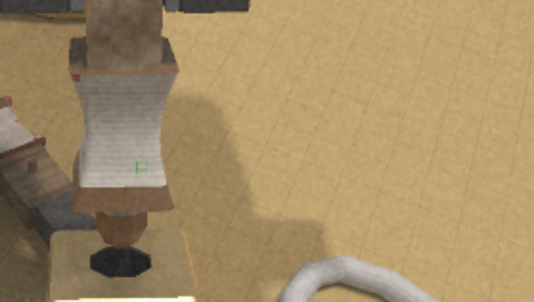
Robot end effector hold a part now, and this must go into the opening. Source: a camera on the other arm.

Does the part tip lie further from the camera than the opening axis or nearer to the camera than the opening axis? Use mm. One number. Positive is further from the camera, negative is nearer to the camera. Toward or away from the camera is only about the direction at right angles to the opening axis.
0

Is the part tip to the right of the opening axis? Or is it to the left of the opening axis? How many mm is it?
0 mm
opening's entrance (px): (120, 261)
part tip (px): (120, 239)
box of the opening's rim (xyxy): [91, 247, 149, 276]
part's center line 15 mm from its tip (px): (121, 114)
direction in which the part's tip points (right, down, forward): [0.00, 0.87, 0.49]
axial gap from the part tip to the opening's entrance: 3 mm
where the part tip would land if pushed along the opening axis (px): (120, 261)
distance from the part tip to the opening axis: 0 mm
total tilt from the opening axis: 0 deg
